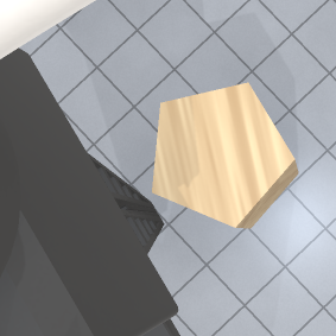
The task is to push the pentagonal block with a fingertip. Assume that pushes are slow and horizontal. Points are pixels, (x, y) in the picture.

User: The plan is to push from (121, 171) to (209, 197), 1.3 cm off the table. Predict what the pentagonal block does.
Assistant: It slides, and turns counterclockwise by about 40° (seen from above).
